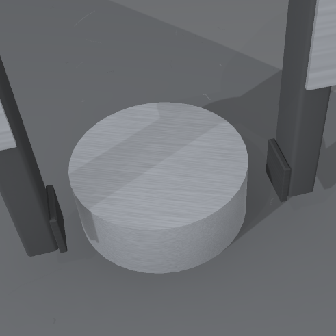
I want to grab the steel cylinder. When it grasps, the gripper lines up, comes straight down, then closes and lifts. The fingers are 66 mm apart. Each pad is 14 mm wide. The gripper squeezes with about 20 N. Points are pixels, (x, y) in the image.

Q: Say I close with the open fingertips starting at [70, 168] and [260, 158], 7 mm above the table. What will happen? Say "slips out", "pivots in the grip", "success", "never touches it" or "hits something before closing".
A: success
